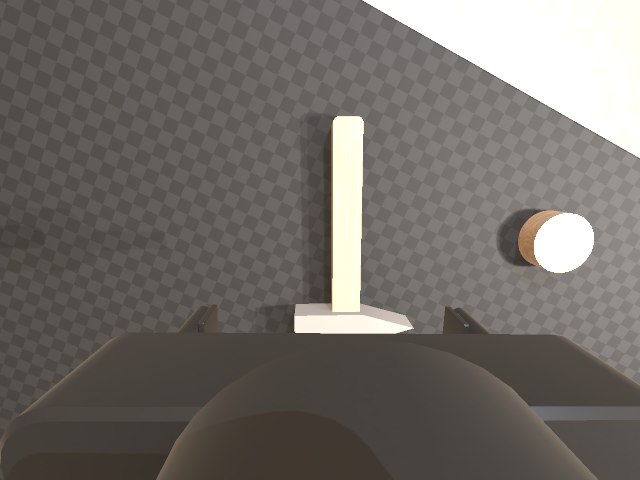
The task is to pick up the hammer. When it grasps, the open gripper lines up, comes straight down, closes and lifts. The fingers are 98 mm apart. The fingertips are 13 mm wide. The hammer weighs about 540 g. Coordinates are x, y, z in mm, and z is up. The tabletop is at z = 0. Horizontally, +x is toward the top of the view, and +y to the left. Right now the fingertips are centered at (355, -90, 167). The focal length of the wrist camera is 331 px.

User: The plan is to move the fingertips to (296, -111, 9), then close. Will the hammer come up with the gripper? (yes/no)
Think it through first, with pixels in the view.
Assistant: Open fingertips: (291, 305) and (395, 305)
Their height above the table: 9 mm
Way in: clear.
The fingers overlap it by 18 mm from their tips.
Width at the pads: 78 mm
Once gripped, the pads press on it about 5° from head-on.
Weight: about 540 g
Center of mass: (341, 313), 5 mm horizontally from the middle of where it's gripped
The pads can hold that.
Answer: yes

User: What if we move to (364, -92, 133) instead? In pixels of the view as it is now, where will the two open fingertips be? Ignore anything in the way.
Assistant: (239, 275) and (424, 277)

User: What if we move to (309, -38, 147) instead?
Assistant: (132, 387) and (323, 387)
